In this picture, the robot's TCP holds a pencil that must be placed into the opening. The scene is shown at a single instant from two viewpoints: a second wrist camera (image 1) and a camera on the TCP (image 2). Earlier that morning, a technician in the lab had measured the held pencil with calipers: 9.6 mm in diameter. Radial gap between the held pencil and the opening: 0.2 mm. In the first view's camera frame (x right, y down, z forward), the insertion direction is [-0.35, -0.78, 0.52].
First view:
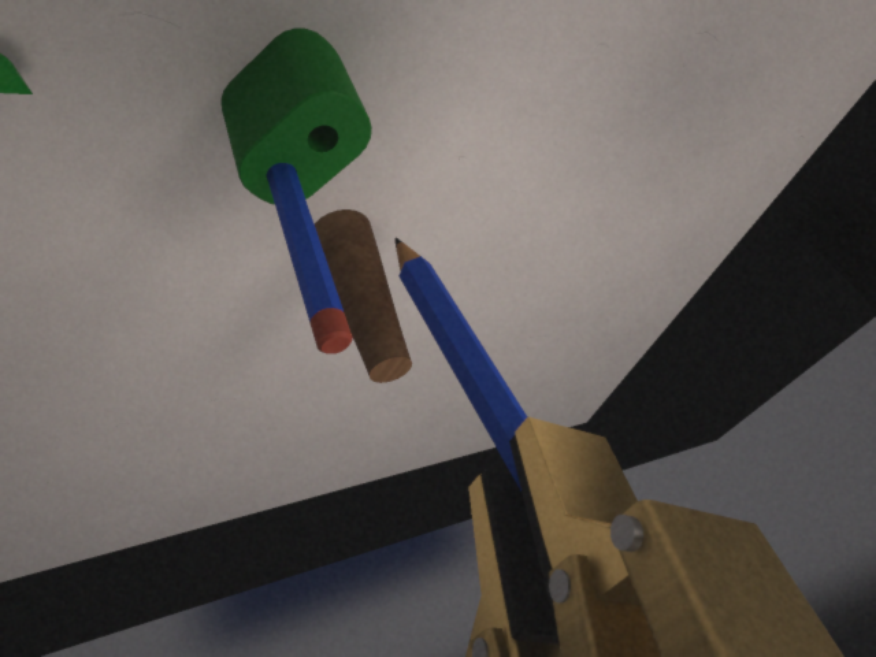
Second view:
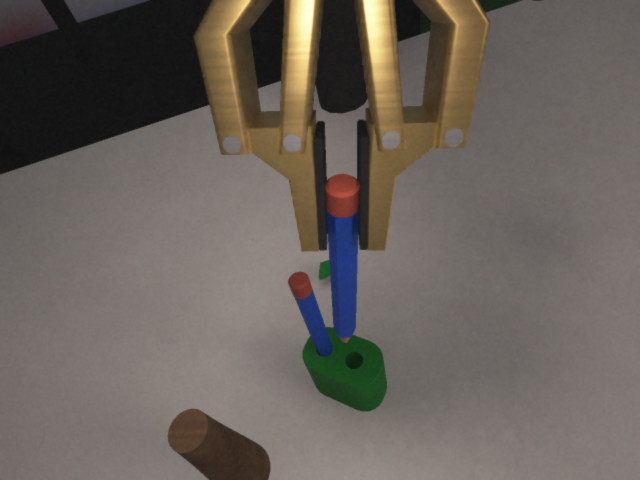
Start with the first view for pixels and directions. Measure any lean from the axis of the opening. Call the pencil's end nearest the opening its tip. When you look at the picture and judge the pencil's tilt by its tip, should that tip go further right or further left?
The tip should go further right.

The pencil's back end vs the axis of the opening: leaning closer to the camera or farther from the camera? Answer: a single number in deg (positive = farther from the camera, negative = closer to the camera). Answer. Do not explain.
-5

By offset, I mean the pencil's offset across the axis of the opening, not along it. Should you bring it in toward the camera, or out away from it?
In toward the camera

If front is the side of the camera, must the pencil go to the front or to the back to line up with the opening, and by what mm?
To the front, 7.1 mm.
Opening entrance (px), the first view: (323, 139)
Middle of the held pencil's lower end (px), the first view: (396, 239)
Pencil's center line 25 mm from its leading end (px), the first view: (430, 296)
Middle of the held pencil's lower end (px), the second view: (345, 343)
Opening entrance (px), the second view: (354, 360)
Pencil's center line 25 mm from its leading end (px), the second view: (344, 316)
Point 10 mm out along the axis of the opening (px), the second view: (351, 352)
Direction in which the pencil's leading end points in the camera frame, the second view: [0.05, 0.64, 0.77]
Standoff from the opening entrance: 44.1 mm
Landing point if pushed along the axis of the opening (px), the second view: (355, 380)
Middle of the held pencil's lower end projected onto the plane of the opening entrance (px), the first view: (355, 145)

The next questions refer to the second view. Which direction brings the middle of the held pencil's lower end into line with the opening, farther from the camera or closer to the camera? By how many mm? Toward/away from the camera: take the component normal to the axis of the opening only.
11.0 mm farther

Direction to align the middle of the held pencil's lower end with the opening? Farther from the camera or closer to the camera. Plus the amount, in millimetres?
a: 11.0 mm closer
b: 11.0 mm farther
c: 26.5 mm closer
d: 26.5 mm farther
b
